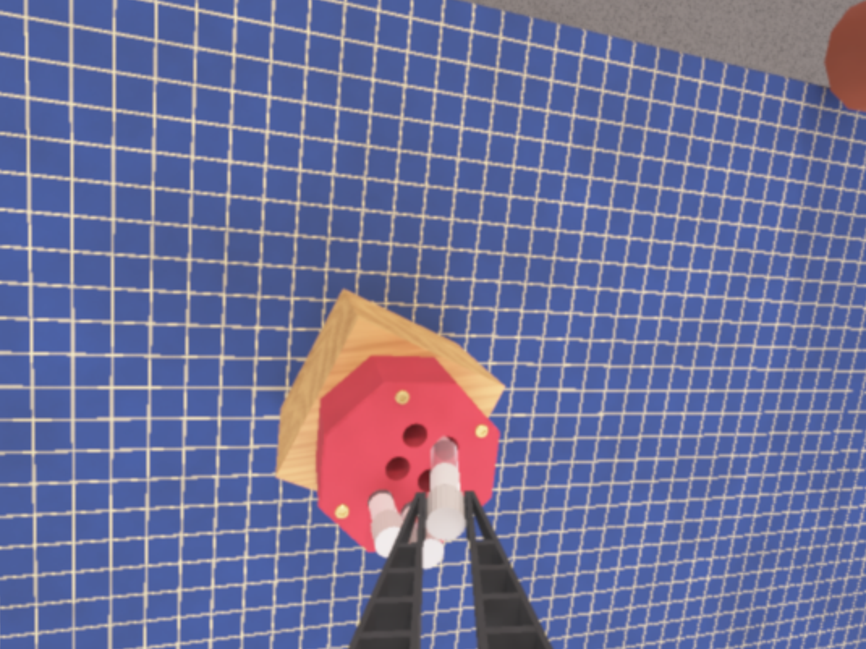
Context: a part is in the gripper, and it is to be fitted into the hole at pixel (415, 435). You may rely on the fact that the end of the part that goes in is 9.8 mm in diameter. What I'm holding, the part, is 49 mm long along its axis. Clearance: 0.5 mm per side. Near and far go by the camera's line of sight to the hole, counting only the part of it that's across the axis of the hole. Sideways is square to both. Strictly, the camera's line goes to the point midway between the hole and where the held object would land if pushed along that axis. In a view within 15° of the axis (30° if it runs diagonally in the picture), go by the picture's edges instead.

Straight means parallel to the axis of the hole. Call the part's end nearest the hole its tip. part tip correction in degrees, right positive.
-15.5
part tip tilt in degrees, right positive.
15.5
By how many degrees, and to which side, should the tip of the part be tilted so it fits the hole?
15.5° to the left
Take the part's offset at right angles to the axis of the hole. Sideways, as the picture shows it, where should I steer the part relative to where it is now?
Further left
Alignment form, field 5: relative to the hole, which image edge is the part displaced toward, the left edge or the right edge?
Right edge
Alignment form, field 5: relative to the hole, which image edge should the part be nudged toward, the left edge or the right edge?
Left edge
